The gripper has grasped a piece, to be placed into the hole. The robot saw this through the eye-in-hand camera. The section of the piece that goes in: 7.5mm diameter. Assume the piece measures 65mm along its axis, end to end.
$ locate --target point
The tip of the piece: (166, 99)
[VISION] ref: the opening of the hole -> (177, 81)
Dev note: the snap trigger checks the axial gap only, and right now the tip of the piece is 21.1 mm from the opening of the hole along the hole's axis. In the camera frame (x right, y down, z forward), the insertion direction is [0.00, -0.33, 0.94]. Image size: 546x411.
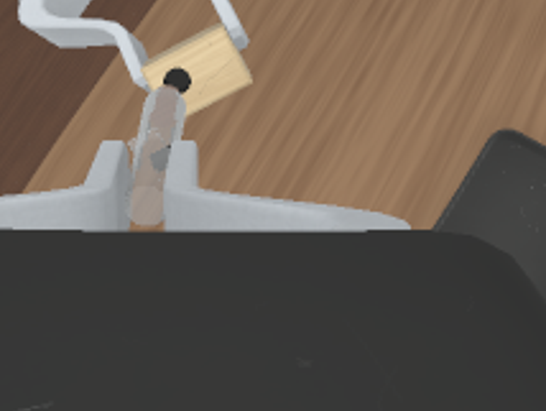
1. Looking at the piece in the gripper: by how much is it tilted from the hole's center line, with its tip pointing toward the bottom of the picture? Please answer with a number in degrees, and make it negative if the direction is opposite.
-2
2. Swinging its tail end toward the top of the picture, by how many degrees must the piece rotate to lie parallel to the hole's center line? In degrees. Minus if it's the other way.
2
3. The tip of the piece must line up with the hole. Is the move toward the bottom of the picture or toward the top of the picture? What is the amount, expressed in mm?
up, 0.2 mm
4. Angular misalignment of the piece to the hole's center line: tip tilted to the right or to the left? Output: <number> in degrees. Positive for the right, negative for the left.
-1
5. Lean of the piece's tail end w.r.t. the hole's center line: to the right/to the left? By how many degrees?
right, 1 deg
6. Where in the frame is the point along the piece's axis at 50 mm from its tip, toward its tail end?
(152, 172)
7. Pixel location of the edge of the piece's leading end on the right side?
(181, 98)
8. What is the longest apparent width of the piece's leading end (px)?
30 px
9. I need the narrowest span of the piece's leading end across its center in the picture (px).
29 px
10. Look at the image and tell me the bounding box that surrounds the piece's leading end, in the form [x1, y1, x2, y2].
[151, 84, 181, 113]
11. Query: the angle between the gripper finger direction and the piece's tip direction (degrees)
4 deg
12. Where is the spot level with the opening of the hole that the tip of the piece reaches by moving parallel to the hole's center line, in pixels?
(172, 82)
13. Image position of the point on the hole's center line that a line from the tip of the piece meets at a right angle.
(172, 98)
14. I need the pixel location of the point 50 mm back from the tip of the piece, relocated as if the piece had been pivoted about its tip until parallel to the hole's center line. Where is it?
(145, 164)
